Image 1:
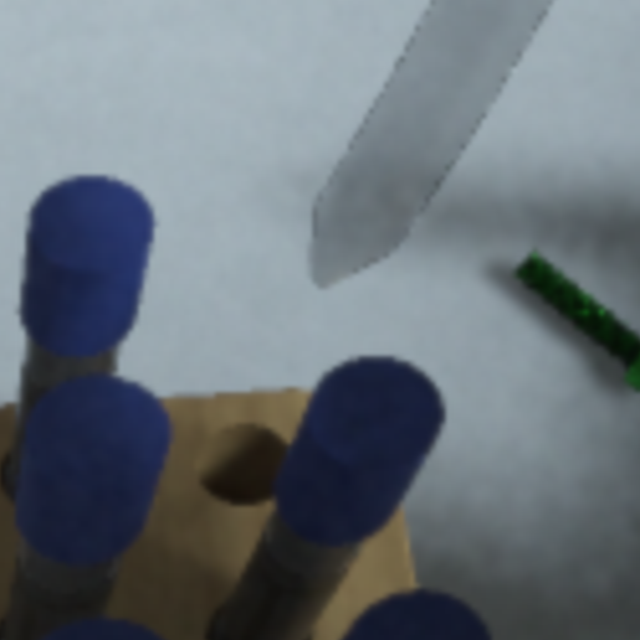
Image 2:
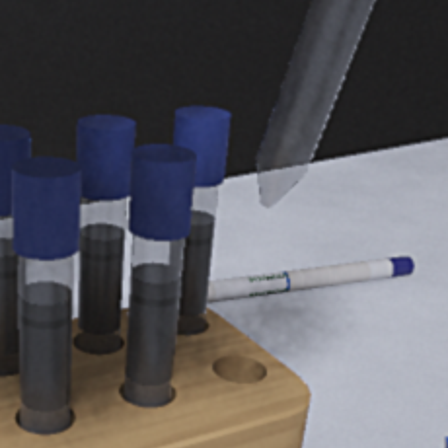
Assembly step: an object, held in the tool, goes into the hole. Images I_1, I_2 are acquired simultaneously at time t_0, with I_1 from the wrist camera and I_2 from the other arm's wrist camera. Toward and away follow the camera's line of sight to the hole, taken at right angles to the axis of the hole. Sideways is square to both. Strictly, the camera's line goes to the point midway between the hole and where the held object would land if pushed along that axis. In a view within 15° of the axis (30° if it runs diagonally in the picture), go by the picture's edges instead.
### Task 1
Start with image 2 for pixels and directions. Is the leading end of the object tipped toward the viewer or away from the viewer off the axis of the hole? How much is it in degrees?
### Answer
10° away

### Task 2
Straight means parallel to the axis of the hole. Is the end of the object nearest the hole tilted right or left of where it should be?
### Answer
left

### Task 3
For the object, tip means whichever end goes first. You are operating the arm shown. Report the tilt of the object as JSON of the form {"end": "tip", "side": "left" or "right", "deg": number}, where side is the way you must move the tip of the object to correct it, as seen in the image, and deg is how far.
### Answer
{"end": "tip", "side": "right", "deg": 12}
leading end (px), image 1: x=319, y=278
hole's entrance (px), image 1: x=245, y=464
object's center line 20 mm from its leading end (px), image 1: x=413, y=134
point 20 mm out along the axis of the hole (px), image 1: x=279, y=375
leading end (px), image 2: x=266, y=204
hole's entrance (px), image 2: x=239, y=369
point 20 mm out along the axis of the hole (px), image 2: x=250, y=282
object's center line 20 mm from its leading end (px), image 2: x=302, y=108
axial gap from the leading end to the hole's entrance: 37 mm
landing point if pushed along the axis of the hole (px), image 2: x=244, y=370
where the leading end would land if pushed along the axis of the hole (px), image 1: x=253, y=459

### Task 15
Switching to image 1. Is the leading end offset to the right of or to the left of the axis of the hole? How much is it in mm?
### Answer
1 mm right
